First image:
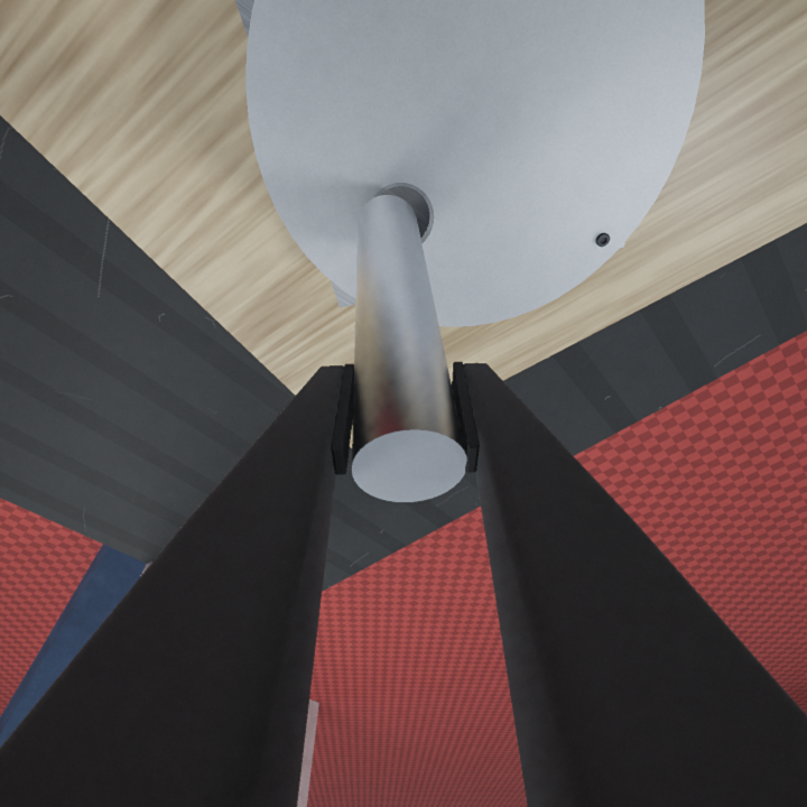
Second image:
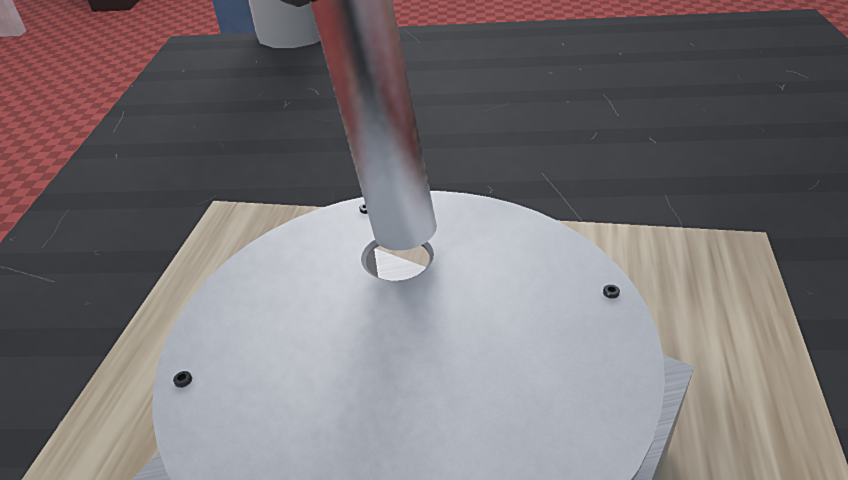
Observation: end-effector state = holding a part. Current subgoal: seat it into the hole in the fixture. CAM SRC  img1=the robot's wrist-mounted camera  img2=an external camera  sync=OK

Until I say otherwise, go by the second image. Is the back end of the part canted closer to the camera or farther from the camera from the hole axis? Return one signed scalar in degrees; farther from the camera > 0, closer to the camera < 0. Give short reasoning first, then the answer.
Tip at [405, 230]
50 mm back along its center line: [370, 83]
If it were straight, that would be at [390, 83]
The difference has a component of 3.5 px farther from the camera
At about 1.7 px/mm, that's 3.5 / 1.7 = 2.1 mm
Its back end leans asin(2.1 / 50) = 2° that way, so its tip points closer to the camera
Answer: 2

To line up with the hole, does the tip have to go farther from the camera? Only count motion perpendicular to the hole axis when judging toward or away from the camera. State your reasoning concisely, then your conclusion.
The second image: tip at [405, 230], hole at [397, 255]
The first image: tip at [387, 225], hole at [400, 218]
Let g be the gap along the axis, d the offset away from the second image's camera, and s the offset to the right in the second image
s ≈ 3.3 mm
In the second image it looks 7.6 mm out along the axis: 0.76 g + 0.65 d - 0.01 s = 7.6
In the first image it looks -4.5 mm across the axis (right is positive): -0.66 d - 0.75 s = -4.5
Solving: g = 7.4 mm, d = 3.1 mm
Answer: No
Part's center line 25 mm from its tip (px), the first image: [390, 260]
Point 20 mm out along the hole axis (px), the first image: [401, 237]
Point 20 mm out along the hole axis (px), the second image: [391, 205]
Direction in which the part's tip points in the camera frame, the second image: [0.17, 0.78, 0.61]
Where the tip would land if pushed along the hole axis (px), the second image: [407, 248]
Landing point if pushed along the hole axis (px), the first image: [387, 219]

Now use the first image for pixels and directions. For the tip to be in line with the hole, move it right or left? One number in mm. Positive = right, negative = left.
4.5

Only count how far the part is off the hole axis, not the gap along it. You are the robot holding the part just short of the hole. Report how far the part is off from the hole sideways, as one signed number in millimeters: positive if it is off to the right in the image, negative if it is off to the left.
-4.5 mm
